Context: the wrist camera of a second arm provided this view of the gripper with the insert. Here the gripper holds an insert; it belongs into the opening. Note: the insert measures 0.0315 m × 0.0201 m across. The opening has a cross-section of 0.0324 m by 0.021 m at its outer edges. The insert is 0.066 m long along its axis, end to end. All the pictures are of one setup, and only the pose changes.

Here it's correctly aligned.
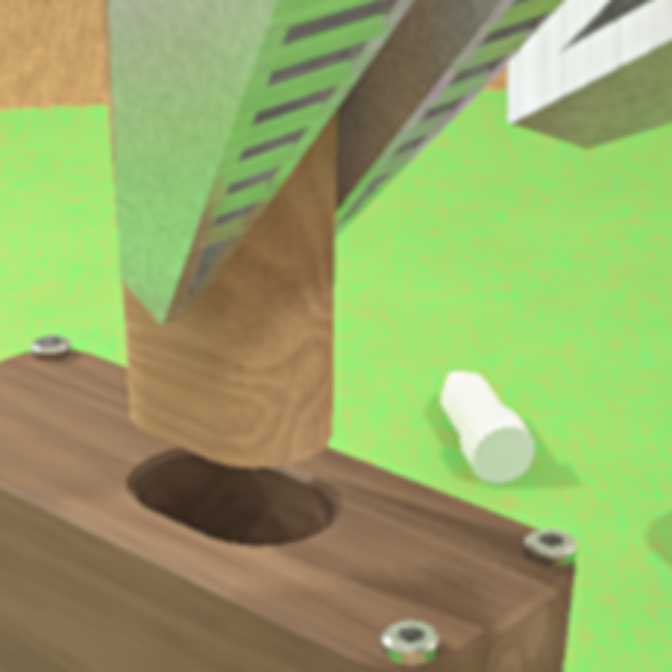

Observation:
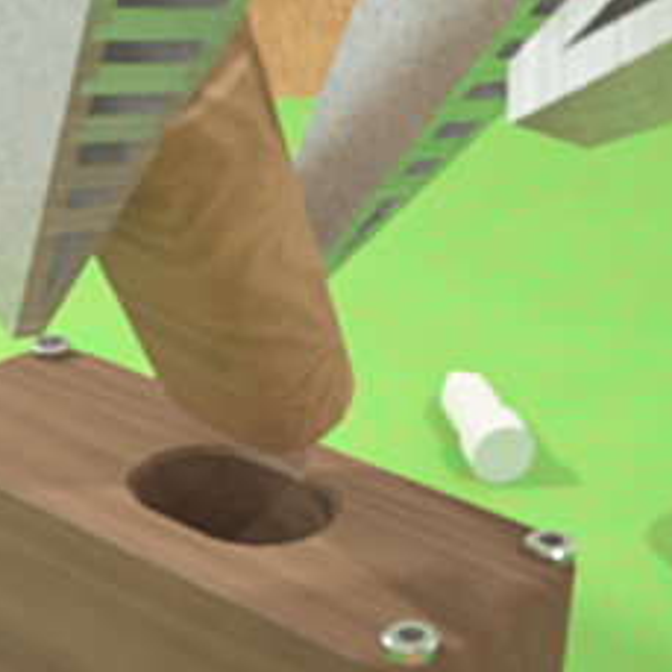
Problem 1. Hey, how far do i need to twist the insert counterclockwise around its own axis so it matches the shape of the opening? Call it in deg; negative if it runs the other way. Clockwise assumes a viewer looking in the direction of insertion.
-2

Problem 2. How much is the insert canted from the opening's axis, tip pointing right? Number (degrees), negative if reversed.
12

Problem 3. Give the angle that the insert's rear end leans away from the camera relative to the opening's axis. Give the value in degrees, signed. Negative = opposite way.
-32

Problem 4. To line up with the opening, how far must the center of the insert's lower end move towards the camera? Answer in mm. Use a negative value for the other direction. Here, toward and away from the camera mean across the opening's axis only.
9.9

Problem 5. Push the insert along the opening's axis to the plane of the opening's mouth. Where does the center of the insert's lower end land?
(256, 459)

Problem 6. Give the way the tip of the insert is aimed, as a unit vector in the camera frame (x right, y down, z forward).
[0.23, 0.34, 0.91]

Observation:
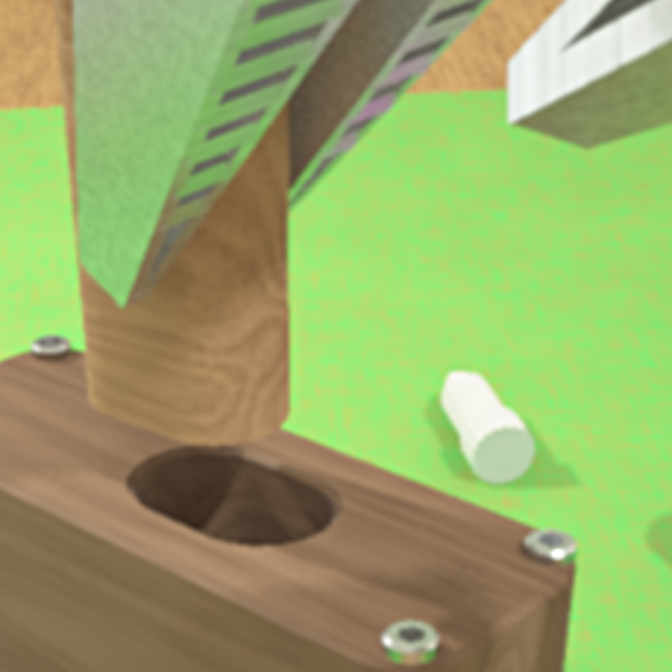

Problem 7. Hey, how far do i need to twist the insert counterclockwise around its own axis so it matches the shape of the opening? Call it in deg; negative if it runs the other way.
-4

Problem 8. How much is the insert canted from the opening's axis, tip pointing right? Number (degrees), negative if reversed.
0

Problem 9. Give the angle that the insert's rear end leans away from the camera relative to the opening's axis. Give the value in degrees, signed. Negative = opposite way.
0

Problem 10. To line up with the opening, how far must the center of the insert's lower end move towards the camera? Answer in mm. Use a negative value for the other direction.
5.6

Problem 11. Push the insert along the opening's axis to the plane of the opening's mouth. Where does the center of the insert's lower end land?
(191, 475)

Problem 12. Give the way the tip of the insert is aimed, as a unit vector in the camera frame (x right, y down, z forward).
[0.03, 0.80, 0.60]

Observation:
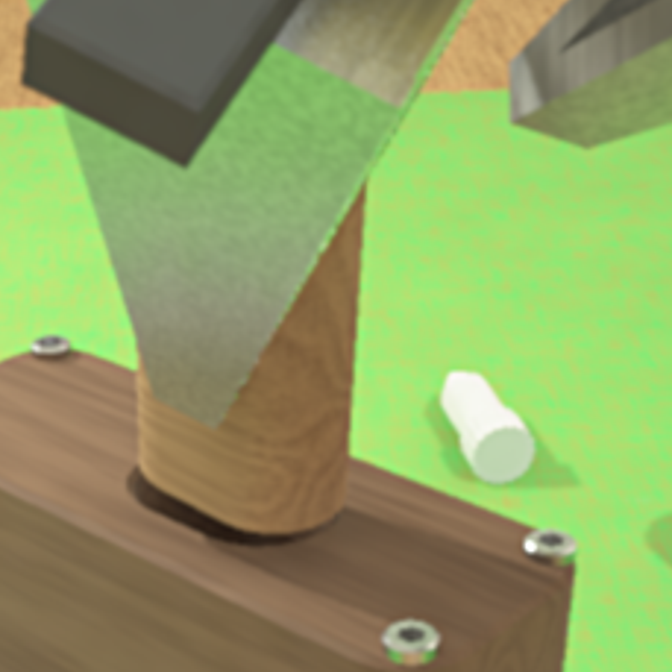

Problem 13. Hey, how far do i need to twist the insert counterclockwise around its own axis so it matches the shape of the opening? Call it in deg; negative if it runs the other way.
-1

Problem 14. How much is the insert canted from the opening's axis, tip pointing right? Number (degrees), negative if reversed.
-2

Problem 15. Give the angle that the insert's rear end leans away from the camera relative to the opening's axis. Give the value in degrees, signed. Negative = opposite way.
-5

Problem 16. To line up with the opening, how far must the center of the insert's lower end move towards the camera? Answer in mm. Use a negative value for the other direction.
-7.1

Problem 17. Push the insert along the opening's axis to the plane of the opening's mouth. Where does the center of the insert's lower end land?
(243, 516)

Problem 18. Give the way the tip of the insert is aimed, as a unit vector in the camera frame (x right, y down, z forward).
[0.00, 0.75, 0.67]
